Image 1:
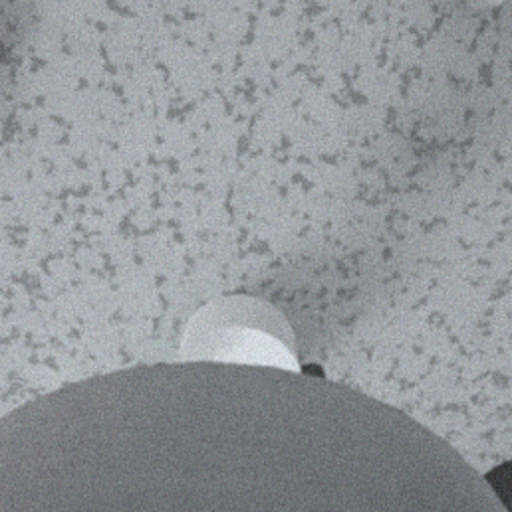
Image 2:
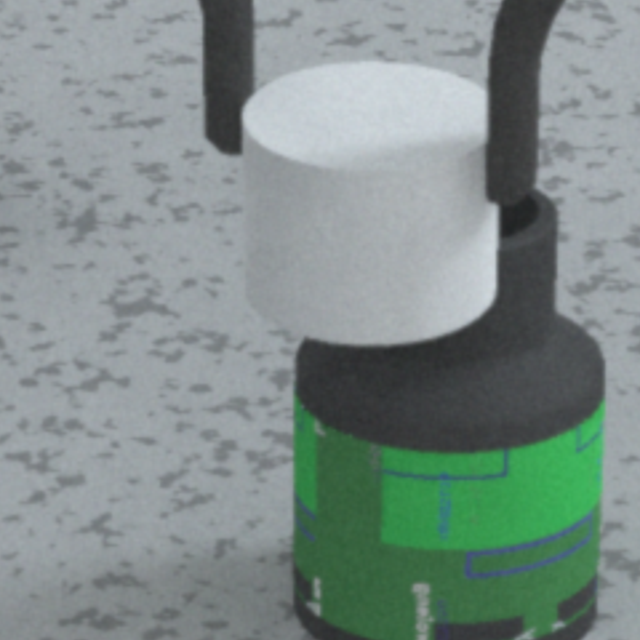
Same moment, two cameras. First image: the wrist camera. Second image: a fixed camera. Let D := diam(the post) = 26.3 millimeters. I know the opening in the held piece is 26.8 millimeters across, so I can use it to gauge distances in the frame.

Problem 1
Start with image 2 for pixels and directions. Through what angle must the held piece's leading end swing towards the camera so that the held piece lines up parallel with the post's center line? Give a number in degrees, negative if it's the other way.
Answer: 3
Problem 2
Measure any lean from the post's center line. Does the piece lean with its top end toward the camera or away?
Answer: toward
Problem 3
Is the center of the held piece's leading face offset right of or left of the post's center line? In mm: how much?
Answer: Left, 10.1 mm
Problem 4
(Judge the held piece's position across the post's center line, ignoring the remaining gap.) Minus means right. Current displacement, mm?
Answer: 10.1 mm
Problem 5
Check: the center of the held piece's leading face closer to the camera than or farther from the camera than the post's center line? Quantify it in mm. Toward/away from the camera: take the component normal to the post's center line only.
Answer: Closer, 25.9 mm
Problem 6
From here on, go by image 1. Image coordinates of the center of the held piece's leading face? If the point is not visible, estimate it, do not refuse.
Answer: (238, 348)
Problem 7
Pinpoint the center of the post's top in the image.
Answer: (239, 432)
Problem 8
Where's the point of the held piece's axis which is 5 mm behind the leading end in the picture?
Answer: (238, 355)
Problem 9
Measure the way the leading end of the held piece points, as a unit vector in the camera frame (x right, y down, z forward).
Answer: [-0.01, -0.39, 0.92]
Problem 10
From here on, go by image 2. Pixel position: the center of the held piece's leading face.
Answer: (368, 287)
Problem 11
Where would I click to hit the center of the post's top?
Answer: (452, 209)
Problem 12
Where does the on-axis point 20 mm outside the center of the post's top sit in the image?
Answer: (455, 60)
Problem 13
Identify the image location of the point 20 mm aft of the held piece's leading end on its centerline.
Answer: (370, 138)
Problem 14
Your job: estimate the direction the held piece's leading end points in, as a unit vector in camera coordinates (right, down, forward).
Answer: [0.05, 0.88, 0.48]
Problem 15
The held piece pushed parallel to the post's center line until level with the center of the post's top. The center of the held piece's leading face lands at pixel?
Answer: (368, 294)
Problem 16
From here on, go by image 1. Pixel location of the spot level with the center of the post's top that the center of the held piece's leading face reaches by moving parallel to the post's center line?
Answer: (238, 346)
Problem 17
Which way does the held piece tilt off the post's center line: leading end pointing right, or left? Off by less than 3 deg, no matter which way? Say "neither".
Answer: neither
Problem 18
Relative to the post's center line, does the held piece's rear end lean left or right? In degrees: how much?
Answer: Left, 1 deg
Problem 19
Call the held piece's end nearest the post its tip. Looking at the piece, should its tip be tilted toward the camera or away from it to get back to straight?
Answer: toward
